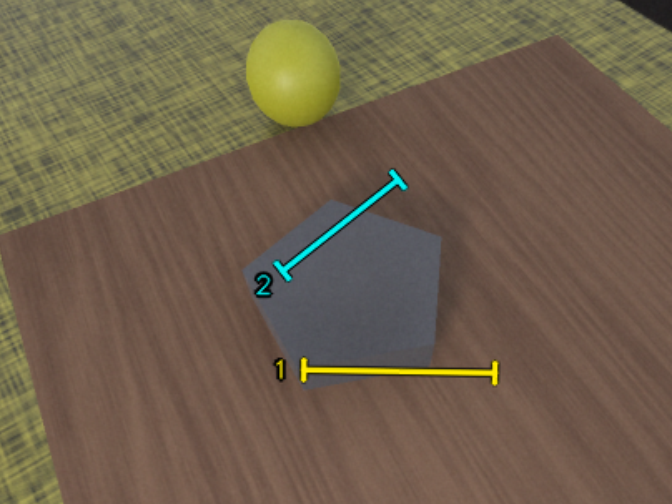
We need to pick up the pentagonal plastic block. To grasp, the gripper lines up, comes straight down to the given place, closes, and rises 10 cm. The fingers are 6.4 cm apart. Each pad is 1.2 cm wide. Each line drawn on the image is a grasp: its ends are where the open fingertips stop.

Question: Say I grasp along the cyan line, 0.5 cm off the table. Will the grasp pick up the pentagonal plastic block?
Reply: No
